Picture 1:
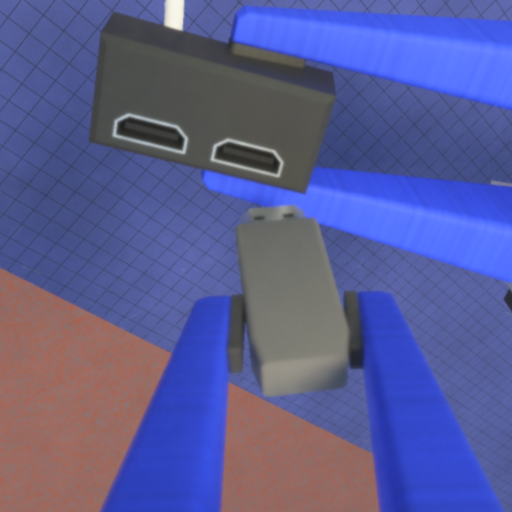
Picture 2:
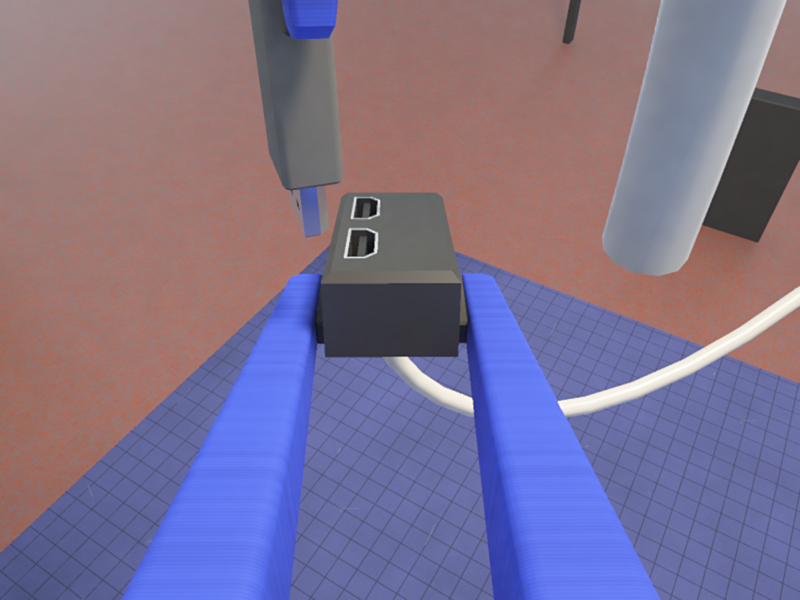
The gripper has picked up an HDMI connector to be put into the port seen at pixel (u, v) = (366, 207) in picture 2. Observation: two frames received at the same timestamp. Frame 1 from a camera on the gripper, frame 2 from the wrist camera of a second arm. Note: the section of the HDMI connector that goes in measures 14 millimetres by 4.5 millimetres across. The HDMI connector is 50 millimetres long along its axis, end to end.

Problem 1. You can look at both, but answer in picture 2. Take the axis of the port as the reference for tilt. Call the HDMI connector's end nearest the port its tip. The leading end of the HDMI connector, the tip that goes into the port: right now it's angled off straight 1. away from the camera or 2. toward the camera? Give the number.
1

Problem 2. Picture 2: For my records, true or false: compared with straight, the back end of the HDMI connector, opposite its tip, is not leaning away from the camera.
True

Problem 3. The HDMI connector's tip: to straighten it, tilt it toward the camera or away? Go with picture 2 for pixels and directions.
Toward, by 7°.

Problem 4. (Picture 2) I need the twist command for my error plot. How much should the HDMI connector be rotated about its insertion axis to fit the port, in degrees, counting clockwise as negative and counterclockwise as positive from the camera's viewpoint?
-17°

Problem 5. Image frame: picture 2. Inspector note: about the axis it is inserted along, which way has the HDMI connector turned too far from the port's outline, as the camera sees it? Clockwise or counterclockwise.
counterclockwise

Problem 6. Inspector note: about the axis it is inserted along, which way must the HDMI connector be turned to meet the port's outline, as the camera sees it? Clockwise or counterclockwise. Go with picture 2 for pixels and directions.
clockwise

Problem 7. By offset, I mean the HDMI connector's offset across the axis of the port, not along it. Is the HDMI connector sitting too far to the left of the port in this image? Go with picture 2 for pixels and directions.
Yes

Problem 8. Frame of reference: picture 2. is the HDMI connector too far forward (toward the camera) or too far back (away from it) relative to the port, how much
too far forward, 27.8 mm

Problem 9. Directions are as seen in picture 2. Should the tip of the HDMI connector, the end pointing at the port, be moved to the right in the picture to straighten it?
No

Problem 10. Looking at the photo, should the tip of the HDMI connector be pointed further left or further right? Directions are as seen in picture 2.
It should be pointed further left.

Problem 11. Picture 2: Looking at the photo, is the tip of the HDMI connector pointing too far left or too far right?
It's pointing too far right.
